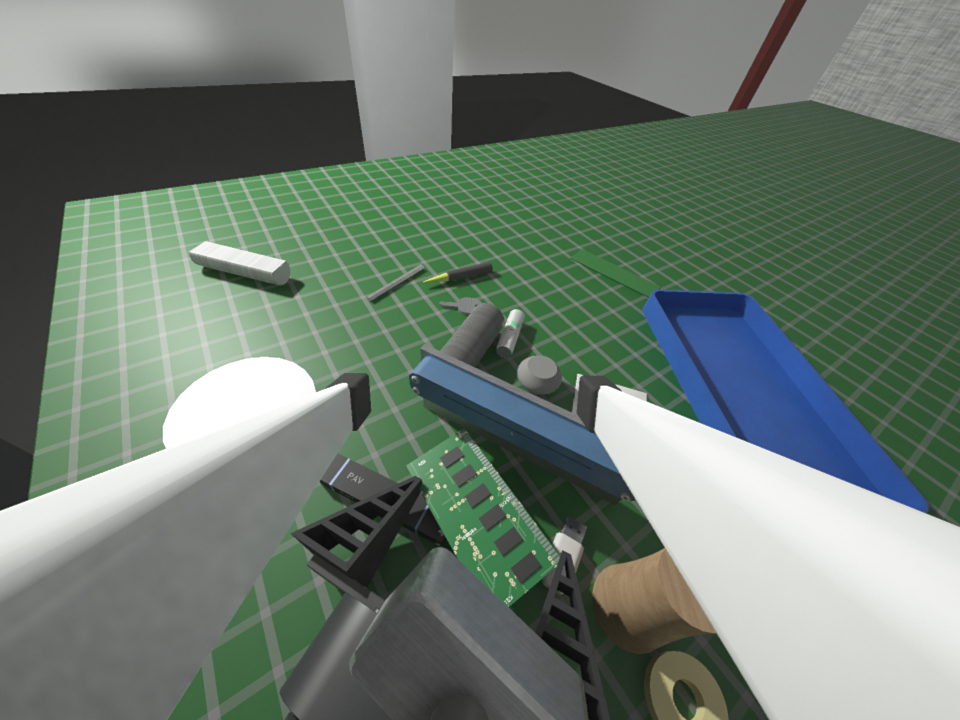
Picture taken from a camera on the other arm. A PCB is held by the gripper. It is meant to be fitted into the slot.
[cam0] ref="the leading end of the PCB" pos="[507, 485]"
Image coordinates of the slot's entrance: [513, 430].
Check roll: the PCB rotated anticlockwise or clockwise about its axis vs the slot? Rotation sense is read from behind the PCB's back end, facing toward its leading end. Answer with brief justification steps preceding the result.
Across its leading end, its midline runs from [466, 430] to [560, 556]
Matched to the slot, that would run from [465, 426] to [558, 558]
So it's rolled about 9° anticlockwise
Answer: anticlockwise
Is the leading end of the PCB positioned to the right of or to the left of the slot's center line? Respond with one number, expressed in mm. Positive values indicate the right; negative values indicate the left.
10.5
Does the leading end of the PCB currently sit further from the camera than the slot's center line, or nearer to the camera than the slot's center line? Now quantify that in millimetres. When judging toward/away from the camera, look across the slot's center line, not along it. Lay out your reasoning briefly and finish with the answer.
Leading end at [507, 485], slot at [513, 430]
Gap along the axis ≈ 21.9 mm
Pushed straight in, it lands at [522, 454]
Its miss has a component of 16.4 px further from the camera
Scale that way ≈ 0.87 px/mm
Offset = 16.4 / 0.87 = 18.9 mm
Answer: further, 18.9 mm
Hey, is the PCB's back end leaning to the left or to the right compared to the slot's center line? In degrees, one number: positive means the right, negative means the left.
-27
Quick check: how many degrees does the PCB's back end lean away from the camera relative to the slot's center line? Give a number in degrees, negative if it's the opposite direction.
14
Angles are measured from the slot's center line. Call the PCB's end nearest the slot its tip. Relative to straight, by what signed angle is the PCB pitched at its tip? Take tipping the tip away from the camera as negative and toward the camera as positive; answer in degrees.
+14°
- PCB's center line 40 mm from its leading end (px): [445, 530]
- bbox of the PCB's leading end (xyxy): [466, 430, 560, 556]
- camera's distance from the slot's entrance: 20.3 cm
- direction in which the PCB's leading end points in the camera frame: [0.82, -0.49, 0.28]
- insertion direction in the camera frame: [0.46, -0.64, 0.61]
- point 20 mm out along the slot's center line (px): [498, 459]
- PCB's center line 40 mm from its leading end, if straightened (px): [472, 556]
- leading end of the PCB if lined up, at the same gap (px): [496, 462]
